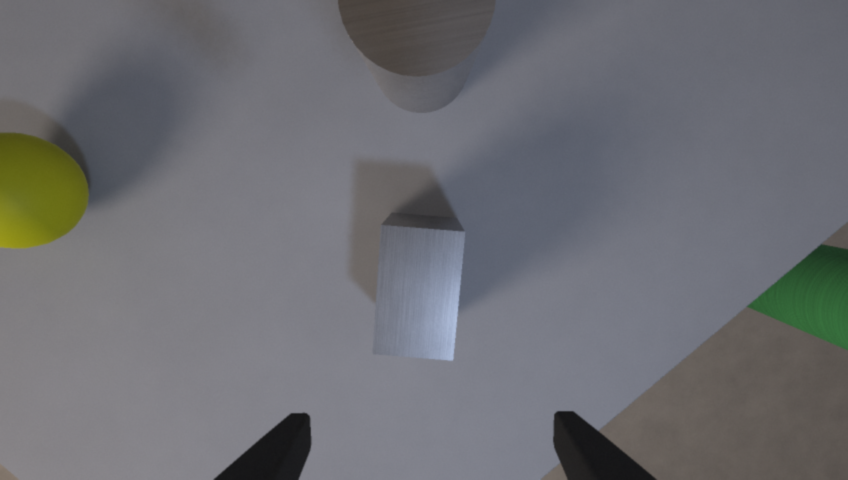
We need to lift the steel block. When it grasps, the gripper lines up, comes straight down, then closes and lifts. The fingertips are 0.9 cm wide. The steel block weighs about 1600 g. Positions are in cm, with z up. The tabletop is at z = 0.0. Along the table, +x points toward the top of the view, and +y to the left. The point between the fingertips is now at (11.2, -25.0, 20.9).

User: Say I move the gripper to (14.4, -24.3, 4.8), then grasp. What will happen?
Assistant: A finger catches its edge, and pushes it aside.

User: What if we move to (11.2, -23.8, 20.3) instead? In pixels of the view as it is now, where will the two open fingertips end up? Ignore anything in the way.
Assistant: (266, 414) and (493, 412)
